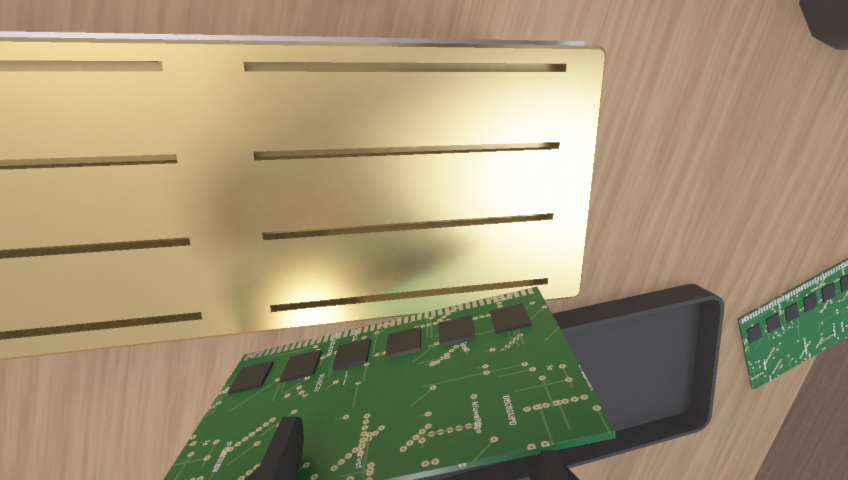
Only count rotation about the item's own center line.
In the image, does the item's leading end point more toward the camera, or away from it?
Away
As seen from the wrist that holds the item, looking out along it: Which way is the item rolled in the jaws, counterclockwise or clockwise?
Counterclockwise
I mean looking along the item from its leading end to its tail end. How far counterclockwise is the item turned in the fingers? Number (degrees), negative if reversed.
-14.4
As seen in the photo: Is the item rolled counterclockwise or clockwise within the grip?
Counterclockwise
